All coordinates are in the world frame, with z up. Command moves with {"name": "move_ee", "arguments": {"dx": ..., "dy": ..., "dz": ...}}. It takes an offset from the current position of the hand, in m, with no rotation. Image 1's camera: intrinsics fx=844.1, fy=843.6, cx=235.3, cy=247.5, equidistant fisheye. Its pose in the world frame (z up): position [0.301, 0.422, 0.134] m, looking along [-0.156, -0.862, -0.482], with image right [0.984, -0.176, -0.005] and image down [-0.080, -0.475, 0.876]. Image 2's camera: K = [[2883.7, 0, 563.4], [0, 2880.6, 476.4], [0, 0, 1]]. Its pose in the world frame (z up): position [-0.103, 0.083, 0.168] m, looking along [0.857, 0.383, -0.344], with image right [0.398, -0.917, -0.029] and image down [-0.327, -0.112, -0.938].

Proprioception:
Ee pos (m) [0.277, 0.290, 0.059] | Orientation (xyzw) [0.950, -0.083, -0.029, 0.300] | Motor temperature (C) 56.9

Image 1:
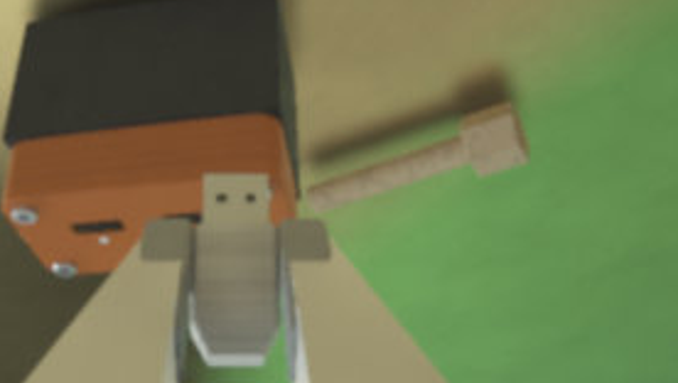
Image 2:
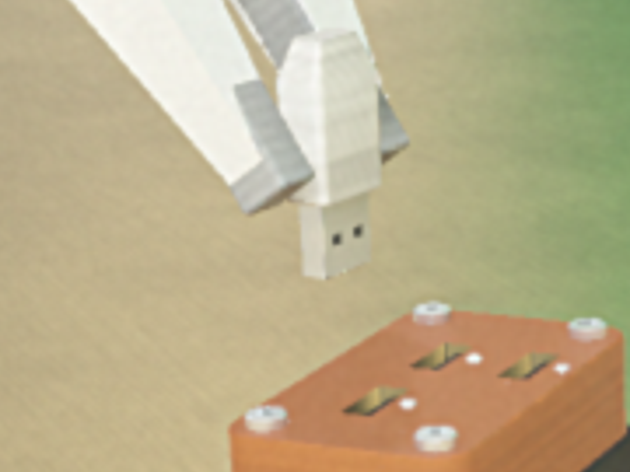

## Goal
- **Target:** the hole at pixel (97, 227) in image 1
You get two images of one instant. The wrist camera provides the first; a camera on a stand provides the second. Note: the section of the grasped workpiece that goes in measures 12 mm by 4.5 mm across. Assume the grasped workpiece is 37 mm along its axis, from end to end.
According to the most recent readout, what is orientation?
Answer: [0.950, -0.083, -0.029, 0.300]
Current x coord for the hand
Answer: 0.277 m
